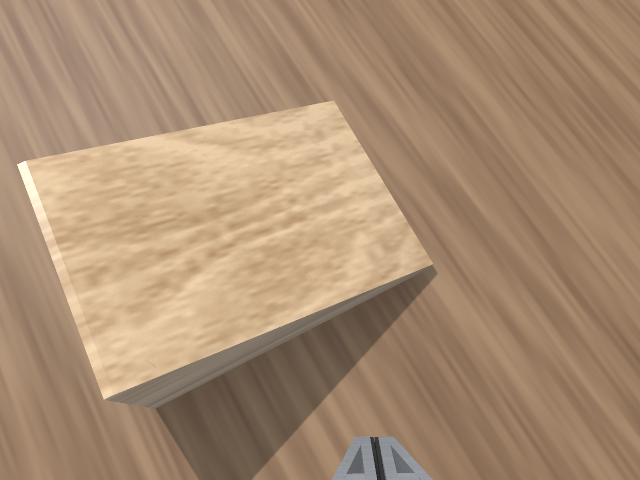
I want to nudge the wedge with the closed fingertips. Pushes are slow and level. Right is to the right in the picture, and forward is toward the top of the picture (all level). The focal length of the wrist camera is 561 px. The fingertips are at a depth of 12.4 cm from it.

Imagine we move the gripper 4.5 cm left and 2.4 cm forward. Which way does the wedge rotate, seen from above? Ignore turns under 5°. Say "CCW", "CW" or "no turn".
CW

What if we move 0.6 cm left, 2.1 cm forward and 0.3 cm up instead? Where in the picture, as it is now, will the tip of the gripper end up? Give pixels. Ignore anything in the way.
(347, 357)
